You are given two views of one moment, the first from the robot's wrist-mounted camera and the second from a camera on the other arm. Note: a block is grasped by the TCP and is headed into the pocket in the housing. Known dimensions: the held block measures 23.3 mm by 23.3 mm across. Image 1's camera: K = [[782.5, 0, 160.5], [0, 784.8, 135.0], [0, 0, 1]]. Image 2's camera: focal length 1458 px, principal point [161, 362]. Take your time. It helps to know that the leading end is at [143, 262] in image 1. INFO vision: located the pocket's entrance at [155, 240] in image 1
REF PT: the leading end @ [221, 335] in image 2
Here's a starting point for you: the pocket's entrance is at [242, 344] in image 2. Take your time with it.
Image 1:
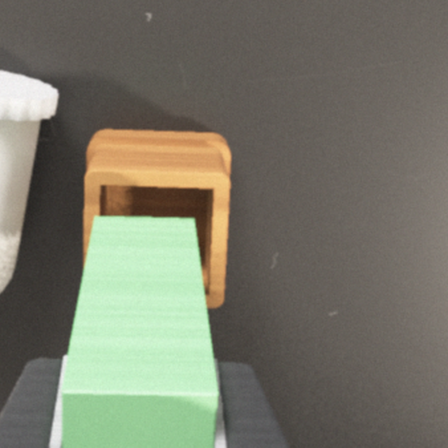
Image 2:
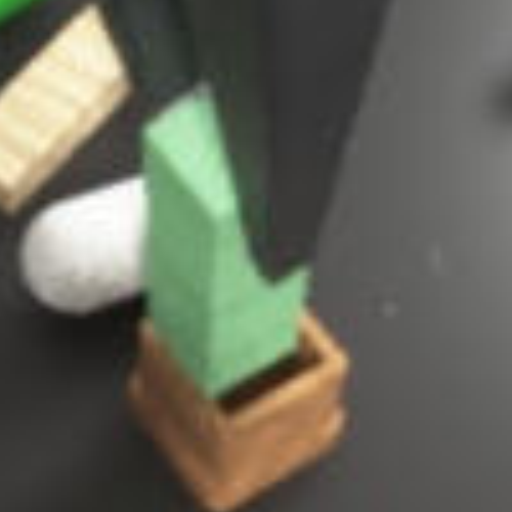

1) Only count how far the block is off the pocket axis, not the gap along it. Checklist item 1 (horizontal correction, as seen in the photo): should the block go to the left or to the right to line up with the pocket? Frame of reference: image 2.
Right

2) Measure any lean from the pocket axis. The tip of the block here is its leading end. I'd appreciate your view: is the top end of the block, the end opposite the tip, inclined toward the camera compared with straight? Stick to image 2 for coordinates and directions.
Yes

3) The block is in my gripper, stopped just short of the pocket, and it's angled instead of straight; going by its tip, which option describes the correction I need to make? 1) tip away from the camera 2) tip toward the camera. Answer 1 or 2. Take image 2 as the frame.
2

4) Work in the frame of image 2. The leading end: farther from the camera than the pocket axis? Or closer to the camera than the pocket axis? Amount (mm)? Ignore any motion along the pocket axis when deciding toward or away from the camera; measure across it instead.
closer, 0.6 mm

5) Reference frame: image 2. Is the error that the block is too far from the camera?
No

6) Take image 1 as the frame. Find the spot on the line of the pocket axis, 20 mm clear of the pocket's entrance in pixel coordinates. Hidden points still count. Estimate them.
[153, 273]

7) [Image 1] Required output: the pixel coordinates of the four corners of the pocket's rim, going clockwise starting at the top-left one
[99, 184], [214, 188], [209, 294], [98, 291]

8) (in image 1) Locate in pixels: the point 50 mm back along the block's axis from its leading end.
[139, 383]

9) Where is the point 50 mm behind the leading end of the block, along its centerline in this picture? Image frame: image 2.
[229, 207]

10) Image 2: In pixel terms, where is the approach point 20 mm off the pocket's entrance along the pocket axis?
[249, 295]

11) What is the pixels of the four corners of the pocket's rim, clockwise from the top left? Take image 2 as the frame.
[157, 329], [257, 274], [328, 360], [227, 419]

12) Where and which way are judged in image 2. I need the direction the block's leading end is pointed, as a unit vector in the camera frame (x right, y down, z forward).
[0.00, 0.47, 0.88]

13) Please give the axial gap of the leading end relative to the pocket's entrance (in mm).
3.8 mm

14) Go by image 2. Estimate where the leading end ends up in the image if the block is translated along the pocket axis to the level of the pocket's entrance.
[220, 344]

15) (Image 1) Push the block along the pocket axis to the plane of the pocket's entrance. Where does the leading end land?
[143, 256]
